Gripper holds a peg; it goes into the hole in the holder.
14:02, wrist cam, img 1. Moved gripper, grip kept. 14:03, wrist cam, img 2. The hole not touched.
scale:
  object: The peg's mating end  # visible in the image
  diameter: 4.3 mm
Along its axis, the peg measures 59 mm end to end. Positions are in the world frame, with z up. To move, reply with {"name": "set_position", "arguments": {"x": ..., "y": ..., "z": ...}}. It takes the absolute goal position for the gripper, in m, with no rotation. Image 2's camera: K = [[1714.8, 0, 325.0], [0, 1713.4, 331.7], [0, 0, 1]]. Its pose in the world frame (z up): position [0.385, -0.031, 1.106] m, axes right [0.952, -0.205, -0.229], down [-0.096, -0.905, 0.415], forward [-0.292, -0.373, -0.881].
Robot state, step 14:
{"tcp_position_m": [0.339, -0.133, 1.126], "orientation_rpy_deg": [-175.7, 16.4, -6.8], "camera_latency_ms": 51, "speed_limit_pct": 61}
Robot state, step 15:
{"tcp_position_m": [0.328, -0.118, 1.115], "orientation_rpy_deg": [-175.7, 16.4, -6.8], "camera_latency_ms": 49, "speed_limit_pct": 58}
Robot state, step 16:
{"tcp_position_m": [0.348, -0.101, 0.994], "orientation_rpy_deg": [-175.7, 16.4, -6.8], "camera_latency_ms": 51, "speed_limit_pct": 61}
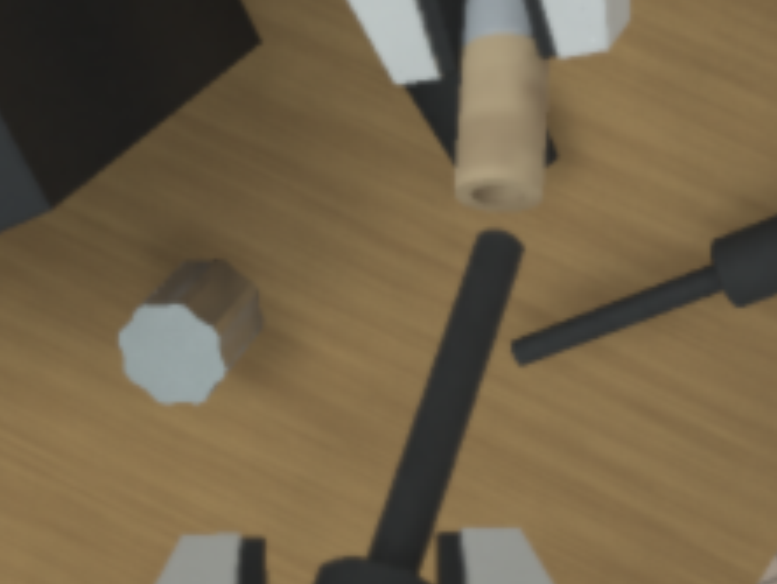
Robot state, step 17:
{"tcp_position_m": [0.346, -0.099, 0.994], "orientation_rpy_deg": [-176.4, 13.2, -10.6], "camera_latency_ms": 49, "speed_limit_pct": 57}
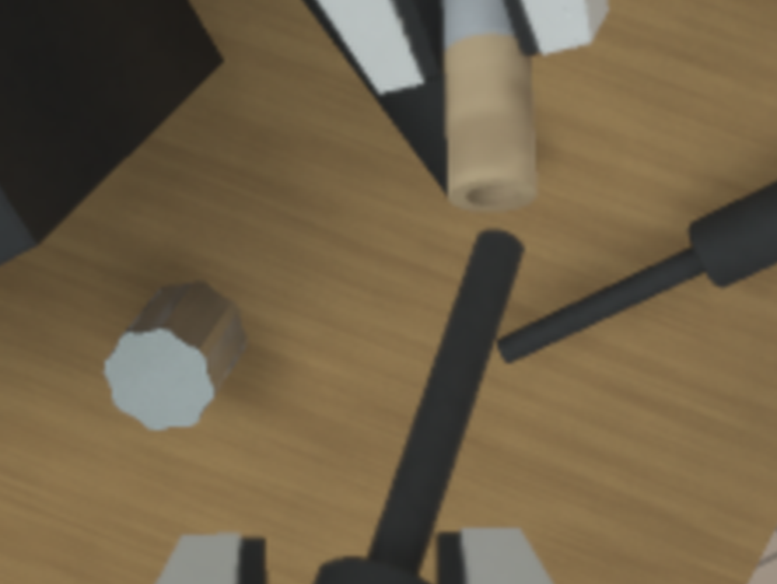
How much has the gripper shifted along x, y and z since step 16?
[-0.002, 0.002, 0.000]
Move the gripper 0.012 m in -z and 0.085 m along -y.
{"name": "set_position", "arguments": {"x": 0.346, "y": -0.184, "z": 0.982}}
